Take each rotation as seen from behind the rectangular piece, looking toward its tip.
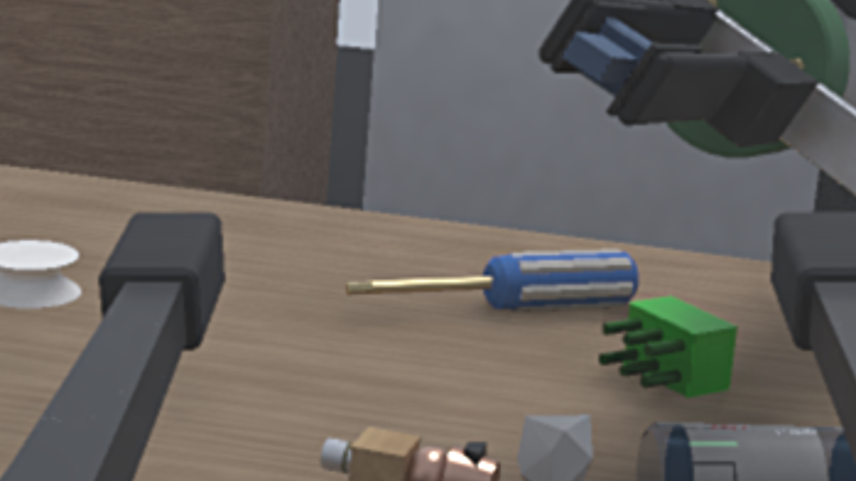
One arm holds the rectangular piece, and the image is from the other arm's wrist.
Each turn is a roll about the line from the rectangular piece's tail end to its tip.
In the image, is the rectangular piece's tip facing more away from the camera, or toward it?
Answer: Toward

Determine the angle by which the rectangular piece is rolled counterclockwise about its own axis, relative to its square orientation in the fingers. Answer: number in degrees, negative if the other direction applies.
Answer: -3
